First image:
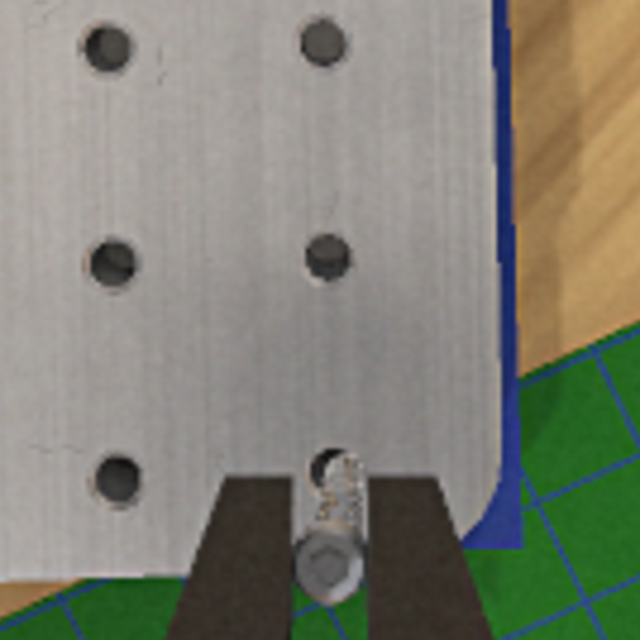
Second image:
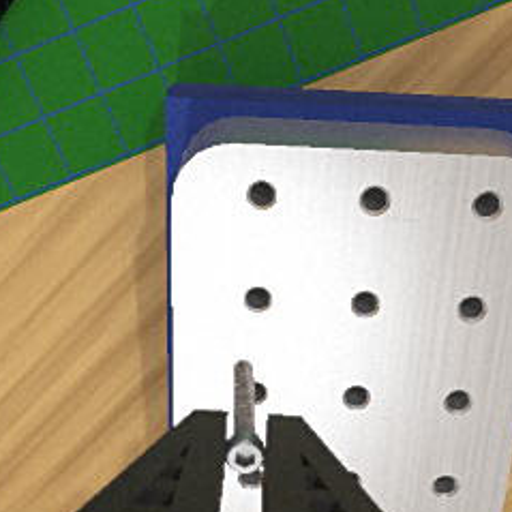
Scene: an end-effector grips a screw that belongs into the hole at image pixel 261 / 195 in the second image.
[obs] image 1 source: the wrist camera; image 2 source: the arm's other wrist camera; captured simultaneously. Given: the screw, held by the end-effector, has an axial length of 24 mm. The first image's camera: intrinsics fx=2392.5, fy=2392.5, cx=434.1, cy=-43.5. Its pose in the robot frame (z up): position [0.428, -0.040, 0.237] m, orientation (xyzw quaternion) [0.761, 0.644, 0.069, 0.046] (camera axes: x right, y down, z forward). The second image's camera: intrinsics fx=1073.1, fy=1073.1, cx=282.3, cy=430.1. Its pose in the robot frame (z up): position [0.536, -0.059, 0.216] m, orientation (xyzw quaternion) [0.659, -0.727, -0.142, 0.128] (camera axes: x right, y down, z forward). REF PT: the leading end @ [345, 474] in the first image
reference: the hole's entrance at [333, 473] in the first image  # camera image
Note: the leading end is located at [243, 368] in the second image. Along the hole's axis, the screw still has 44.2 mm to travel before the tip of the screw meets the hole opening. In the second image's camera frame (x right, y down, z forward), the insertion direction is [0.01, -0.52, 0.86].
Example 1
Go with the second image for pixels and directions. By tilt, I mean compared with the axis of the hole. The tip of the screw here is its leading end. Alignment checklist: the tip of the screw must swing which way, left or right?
right
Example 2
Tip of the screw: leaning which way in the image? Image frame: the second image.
Left
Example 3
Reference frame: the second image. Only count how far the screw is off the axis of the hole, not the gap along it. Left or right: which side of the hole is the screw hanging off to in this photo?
left
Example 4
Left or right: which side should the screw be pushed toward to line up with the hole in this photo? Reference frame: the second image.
right
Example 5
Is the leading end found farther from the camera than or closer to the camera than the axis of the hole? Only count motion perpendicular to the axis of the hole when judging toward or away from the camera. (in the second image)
Farther
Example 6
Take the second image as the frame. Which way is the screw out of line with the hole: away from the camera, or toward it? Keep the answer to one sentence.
It is out of line away from the camera.
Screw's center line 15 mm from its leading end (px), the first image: [335, 529]
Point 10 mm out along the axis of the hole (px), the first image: [333, 498]
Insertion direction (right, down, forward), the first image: [-0.04, 0.00, 1.00]
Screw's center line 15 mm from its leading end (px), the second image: [244, 422]
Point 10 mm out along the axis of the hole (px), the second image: [260, 216]
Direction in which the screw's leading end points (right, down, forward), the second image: [-0.04, -0.50, 0.86]
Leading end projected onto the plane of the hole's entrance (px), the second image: [253, 247]
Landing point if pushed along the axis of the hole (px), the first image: [343, 367]
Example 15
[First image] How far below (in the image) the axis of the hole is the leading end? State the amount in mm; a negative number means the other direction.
-9
